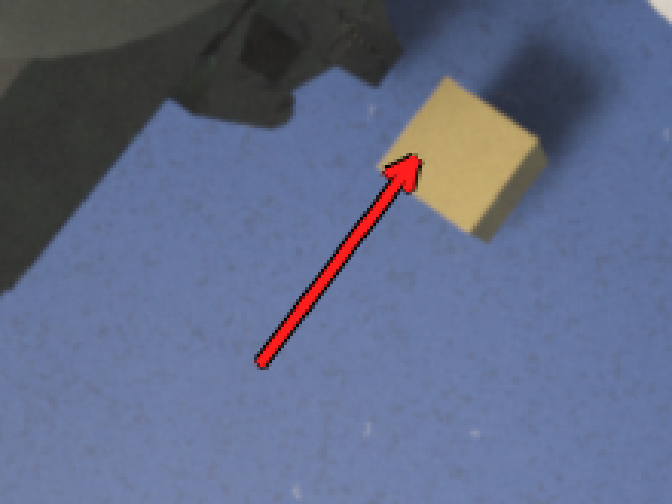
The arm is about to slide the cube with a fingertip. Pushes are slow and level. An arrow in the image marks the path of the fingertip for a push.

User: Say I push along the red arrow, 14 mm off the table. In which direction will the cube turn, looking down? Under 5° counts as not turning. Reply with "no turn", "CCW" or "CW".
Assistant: CW
